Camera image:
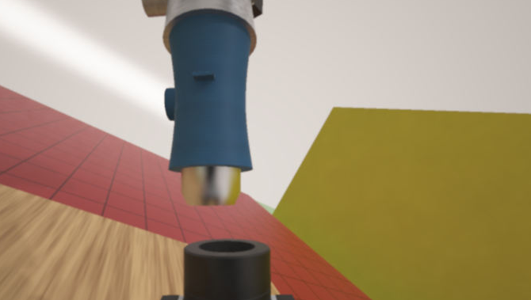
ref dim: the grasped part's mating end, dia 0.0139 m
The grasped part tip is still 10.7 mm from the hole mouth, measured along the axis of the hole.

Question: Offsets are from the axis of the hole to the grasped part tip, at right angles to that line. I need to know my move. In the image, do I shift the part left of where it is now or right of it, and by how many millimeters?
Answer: Right of it, 3.7 mm
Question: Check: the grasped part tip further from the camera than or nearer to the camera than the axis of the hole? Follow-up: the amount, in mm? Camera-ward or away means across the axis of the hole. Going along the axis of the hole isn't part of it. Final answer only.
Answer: Nearer, 6.0 mm
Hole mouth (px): (226, 245)
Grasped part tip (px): (211, 204)
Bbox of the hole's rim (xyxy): [198, 240, 255, 252]
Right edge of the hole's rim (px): (255, 245)
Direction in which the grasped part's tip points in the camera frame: [0.01, 1.00, -0.05]
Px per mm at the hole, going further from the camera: 0.8
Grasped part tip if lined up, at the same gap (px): (226, 203)
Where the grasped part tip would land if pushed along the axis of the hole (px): (211, 251)
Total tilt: 0.2°
